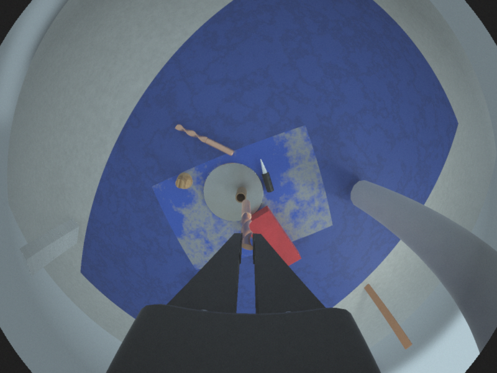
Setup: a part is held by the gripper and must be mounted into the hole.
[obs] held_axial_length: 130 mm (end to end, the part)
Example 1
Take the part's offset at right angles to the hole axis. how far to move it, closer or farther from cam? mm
farther, 3.9 mm

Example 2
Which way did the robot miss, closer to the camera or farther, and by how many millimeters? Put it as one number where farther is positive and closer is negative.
-3.9 mm

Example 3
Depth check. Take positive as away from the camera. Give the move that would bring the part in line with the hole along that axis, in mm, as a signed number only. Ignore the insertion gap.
+3.9

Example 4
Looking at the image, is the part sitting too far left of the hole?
No

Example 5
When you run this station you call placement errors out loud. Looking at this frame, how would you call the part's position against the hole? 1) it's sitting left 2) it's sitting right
2
